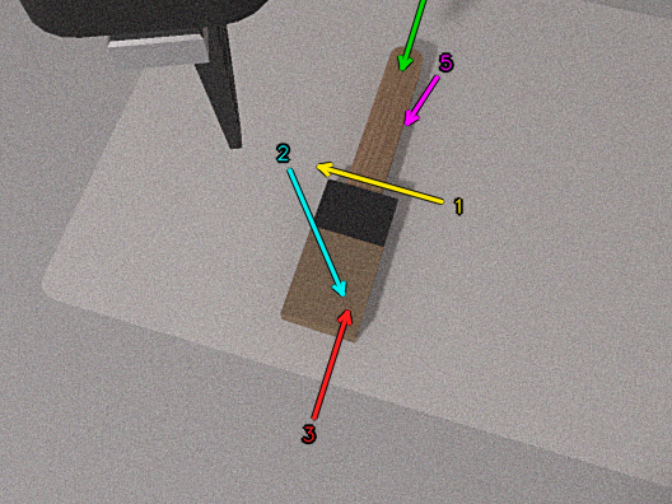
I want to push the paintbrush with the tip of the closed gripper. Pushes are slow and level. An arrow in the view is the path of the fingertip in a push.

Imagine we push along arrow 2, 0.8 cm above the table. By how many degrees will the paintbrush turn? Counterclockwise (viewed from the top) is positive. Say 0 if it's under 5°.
16
